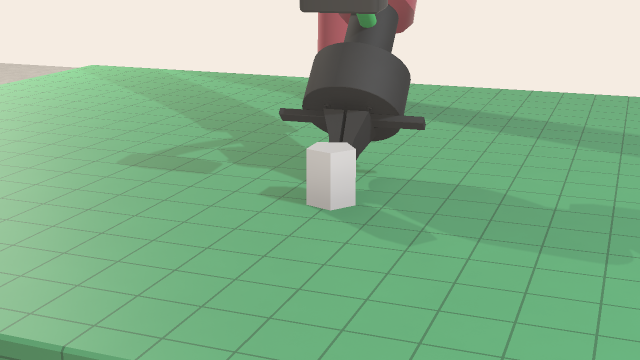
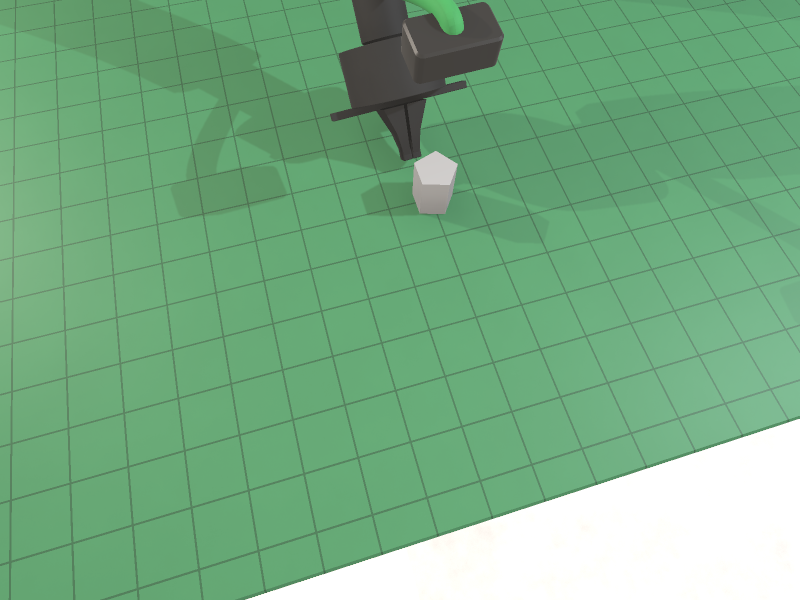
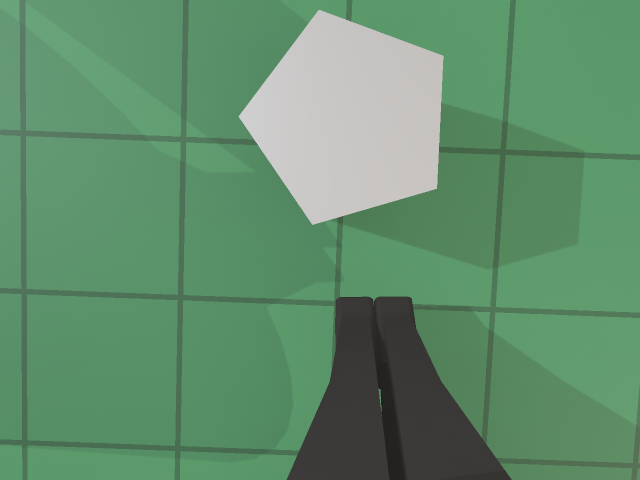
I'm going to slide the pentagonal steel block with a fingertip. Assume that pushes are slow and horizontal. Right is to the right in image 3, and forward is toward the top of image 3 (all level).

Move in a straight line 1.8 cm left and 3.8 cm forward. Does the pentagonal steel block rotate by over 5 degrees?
Yes.
